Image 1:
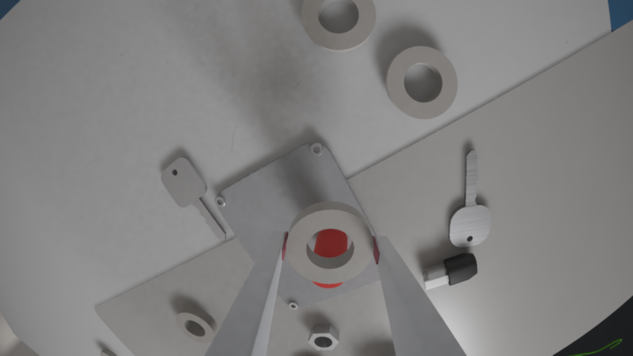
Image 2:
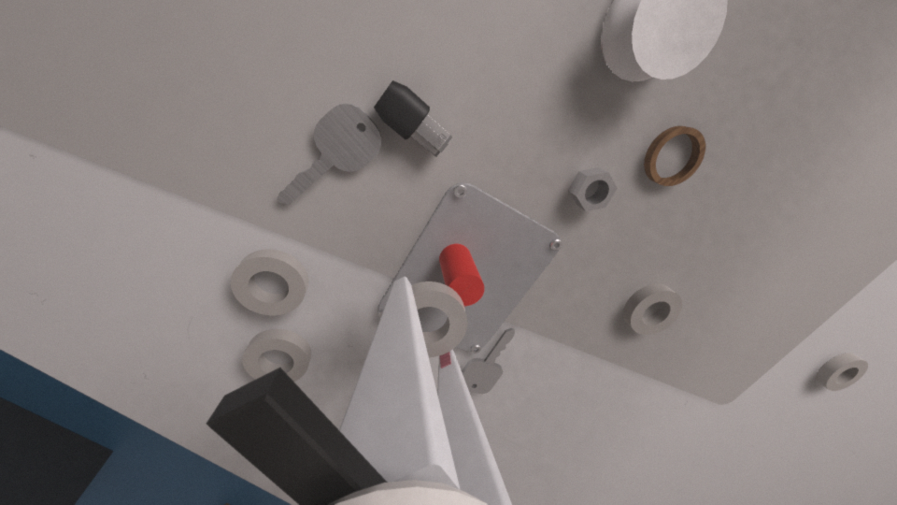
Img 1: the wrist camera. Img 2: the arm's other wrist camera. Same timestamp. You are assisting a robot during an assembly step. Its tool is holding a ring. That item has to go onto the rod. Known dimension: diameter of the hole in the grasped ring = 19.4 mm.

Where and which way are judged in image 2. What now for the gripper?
Tilt the ring's tail end 6 degrees away from the viewer, pivoting on its leading end. Shift the ring 20.5 mm to the right and 5.9 mm toward the viewer. Then slide it straight on.
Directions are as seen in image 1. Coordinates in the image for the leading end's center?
(329, 239)
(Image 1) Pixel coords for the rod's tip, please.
(327, 274)
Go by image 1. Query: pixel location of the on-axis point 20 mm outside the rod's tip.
(323, 301)
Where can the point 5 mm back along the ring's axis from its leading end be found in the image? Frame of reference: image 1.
(329, 245)
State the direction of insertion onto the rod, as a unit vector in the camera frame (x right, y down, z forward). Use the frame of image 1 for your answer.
[0.12, -0.30, 0.95]
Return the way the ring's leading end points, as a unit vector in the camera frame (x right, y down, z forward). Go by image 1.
[0.02, -0.30, 0.95]
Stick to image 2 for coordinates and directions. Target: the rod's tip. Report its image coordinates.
(466, 290)
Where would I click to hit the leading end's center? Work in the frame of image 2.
(427, 314)
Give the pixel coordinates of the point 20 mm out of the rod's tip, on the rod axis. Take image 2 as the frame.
(475, 317)
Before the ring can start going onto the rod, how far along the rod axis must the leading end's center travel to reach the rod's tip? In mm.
3.1 mm
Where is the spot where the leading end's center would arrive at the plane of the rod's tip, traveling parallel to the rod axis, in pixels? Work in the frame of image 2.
(426, 310)
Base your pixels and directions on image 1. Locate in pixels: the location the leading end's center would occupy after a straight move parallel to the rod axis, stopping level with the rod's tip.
(330, 235)
